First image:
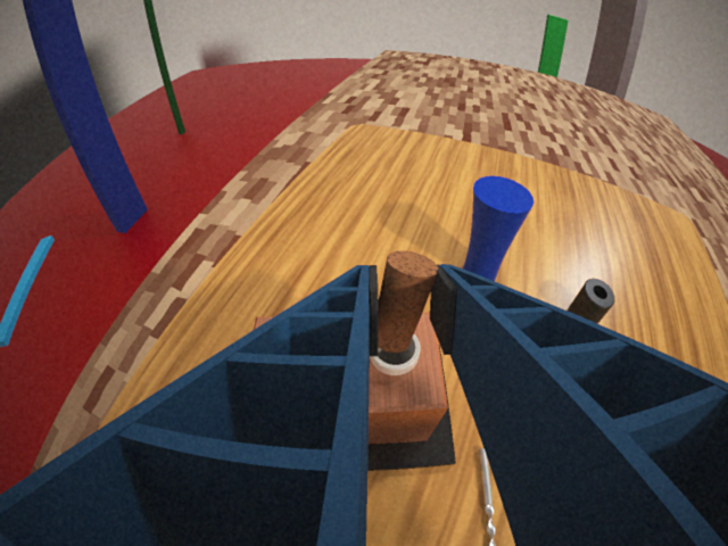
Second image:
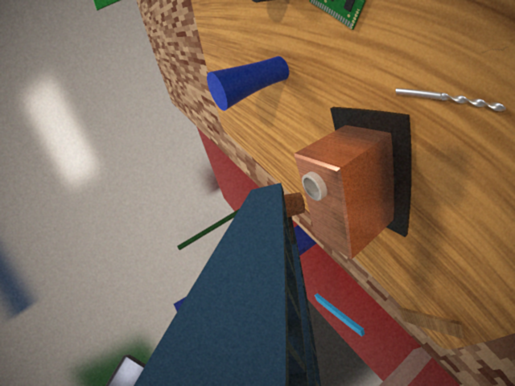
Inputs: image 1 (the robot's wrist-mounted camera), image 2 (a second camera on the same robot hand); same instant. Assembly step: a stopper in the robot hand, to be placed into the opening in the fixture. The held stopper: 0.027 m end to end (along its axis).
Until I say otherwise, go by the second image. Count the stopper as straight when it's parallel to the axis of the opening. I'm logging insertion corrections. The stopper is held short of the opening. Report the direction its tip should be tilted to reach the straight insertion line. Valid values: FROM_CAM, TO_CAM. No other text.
FROM_CAM
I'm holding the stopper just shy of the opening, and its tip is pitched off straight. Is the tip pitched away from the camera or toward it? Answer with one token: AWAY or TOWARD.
TOWARD
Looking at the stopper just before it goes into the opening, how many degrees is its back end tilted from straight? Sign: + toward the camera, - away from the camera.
-7°
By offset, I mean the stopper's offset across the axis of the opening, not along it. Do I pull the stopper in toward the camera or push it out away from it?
Push it out away from the camera, 1 mm.
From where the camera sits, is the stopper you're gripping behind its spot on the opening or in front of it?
In front
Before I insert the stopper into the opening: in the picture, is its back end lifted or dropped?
Lifted
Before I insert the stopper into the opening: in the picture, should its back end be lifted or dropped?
Dropped
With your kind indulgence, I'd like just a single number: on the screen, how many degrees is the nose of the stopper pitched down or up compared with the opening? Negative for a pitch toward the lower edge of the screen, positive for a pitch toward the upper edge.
-20°
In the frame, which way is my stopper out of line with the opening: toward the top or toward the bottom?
bottom
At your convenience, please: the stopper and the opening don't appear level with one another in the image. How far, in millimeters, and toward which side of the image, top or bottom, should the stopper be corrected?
Toward the top, 4 mm
